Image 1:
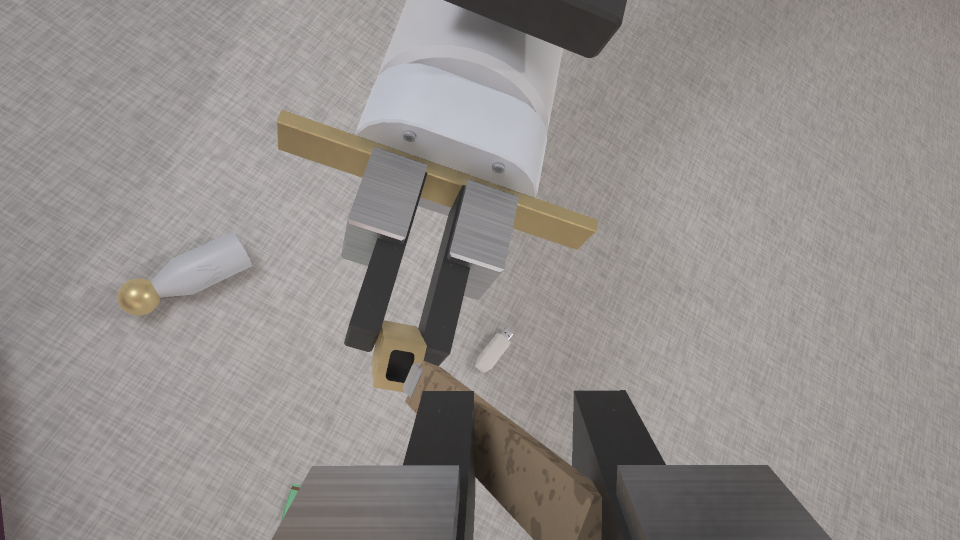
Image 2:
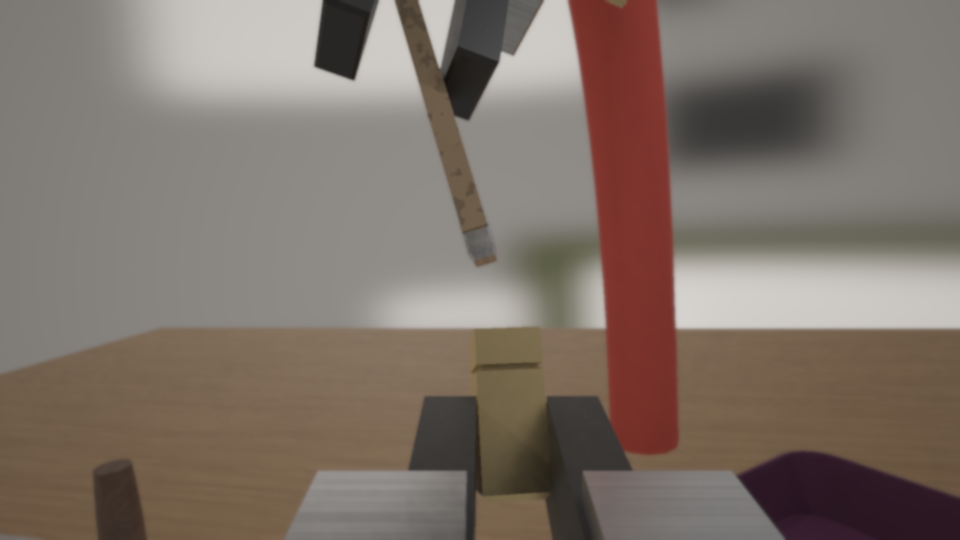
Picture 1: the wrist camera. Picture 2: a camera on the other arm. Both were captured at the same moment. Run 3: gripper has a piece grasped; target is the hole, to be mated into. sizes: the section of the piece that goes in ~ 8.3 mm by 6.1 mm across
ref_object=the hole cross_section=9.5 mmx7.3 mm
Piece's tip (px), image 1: x=415, y=377
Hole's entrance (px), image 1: x=400, y=366
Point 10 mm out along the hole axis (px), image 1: x=402, y=375
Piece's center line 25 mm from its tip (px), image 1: x=450, y=408
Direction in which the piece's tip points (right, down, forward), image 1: [-0.42, -0.12, 0.90]
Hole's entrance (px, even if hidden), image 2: x=502, y=334
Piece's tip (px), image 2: x=485, y=261
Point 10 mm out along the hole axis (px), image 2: x=499, y=287
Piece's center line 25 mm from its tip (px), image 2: x=454, y=157
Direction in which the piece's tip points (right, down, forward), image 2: [0.28, 0.93, -0.24]
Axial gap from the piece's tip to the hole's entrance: 15.6 mm
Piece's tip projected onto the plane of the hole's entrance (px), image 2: x=489, y=333
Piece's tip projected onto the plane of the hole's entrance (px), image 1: x=410, y=363

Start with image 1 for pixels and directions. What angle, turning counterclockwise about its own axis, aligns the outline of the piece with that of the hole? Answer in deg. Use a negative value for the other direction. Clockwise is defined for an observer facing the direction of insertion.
12

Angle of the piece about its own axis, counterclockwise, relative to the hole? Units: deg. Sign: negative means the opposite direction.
-12

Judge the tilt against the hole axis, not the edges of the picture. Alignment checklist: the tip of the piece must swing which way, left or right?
right

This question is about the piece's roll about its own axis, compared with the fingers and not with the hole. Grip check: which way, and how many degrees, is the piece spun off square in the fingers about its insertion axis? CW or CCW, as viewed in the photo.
CW 26°

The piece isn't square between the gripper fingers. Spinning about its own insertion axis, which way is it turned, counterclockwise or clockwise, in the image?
clockwise

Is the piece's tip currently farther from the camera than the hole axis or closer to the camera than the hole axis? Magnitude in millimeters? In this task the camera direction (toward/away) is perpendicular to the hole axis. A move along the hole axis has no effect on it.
0.0 mm

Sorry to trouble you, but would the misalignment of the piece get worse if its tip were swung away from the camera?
No

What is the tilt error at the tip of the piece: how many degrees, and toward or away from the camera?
5° toward the camera

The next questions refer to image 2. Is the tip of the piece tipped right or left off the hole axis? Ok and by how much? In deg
13° right

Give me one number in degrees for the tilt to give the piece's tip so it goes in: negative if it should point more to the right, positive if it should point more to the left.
+13°

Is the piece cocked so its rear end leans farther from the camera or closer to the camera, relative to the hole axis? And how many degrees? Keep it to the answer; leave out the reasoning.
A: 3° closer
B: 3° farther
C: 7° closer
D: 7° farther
A

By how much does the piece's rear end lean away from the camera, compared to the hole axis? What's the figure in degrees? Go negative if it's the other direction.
-3
